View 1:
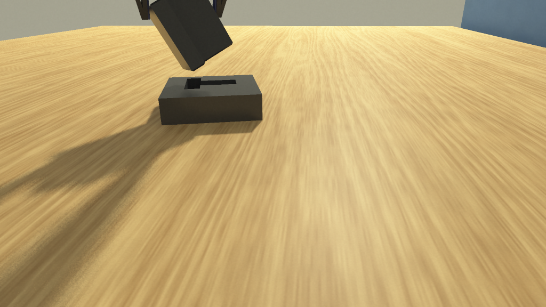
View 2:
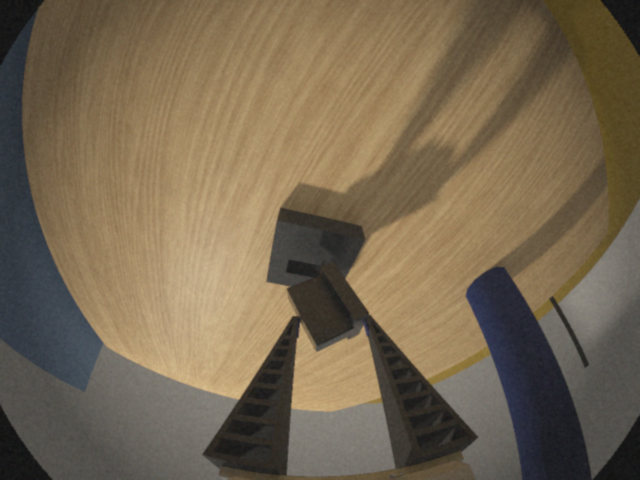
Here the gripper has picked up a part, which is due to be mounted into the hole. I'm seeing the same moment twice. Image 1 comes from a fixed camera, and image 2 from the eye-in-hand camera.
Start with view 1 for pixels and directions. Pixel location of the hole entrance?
[211, 82]
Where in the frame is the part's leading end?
[209, 57]
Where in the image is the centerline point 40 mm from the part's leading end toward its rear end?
[181, 10]
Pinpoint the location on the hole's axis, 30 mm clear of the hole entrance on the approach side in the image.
[208, 45]
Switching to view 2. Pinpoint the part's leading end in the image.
[309, 284]
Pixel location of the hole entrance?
[309, 270]
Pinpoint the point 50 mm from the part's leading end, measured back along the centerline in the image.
[339, 333]
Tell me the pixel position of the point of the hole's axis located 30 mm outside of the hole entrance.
[308, 296]
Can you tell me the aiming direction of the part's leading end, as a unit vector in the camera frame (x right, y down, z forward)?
[-0.47, -0.64, 0.61]
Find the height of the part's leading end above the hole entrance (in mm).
21 mm
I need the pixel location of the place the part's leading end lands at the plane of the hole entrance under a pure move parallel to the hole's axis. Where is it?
[310, 266]
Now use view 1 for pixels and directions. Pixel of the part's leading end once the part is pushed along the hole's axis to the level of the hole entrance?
[211, 84]
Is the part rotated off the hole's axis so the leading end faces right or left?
right
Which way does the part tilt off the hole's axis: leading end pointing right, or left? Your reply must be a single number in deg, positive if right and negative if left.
28
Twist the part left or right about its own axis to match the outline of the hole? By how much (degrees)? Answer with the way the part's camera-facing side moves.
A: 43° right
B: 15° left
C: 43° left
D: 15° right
B
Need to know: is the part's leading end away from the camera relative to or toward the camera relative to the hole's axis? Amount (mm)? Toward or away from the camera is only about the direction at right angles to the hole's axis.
toward, 6 mm
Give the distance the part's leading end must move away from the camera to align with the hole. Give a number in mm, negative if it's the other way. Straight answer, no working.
6
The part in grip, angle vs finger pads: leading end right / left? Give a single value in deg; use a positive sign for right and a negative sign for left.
27
